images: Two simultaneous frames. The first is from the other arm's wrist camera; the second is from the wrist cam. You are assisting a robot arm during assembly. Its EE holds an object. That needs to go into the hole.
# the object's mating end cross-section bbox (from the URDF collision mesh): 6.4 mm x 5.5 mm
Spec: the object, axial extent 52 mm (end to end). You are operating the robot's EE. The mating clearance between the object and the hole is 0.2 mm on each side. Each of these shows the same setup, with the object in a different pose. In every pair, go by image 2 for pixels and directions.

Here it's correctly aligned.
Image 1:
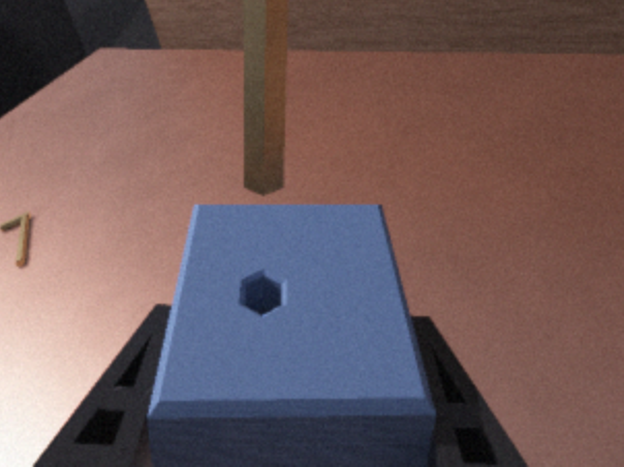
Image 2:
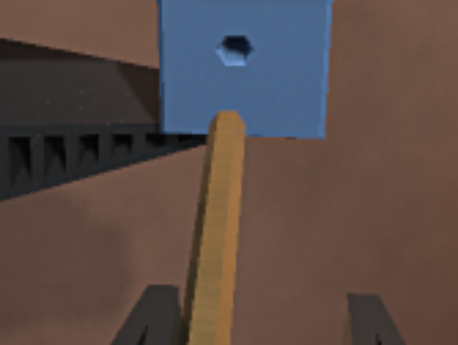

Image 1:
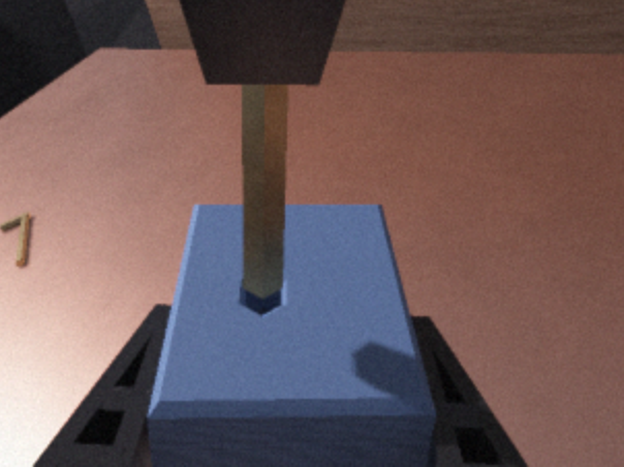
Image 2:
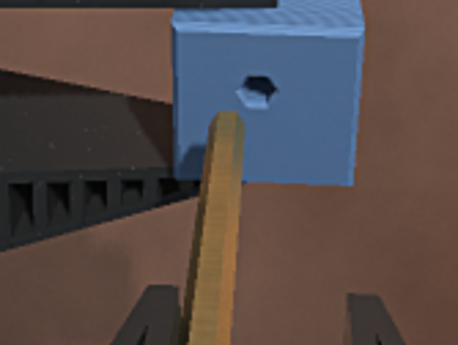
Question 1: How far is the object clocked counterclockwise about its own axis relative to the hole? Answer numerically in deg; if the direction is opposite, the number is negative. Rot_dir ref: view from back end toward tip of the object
0
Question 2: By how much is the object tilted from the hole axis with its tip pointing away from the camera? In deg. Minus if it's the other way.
0

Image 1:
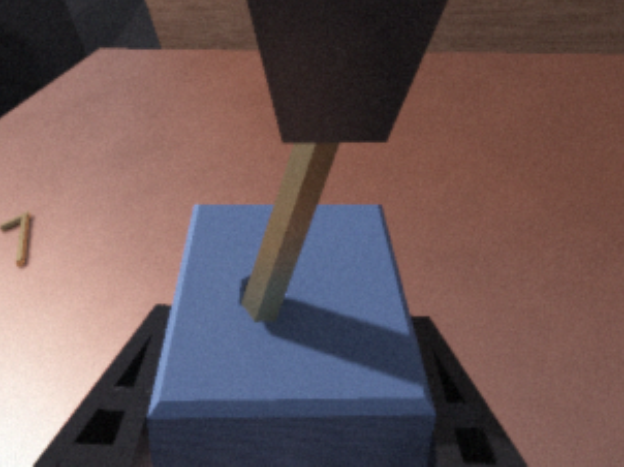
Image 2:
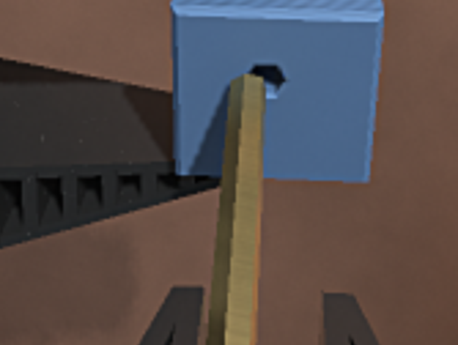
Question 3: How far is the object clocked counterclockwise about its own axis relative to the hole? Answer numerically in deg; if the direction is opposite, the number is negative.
-18
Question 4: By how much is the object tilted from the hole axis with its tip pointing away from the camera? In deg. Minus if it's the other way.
-14
